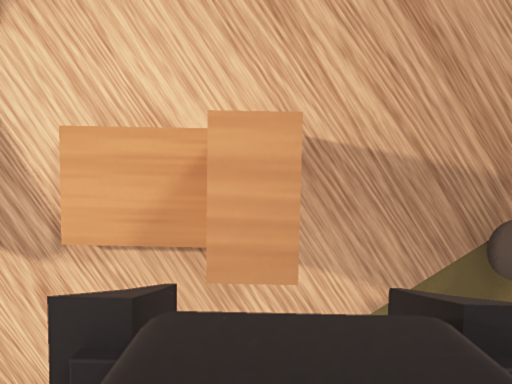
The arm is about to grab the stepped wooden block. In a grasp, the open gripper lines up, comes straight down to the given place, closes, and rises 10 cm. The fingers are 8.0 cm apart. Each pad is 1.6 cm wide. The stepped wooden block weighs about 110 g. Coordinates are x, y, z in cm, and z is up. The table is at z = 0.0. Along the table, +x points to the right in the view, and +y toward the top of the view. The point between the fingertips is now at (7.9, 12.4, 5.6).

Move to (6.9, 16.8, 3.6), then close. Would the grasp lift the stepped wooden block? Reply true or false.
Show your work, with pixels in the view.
Open fingertips: (163, 186) and (349, 189)
Their height above the table: 3.6 cm
Way in: clear.
The fingers overlap it by 3.0 cm from their tips.
Width at the pads: 3.1 cm
Once gripped, the pads press on it head-on.
Weight: about 110 g
Center of mass: (215, 190), 1.8 cm horizontally from the middle of where it's gripped
The pads can hold that.
Answer: true
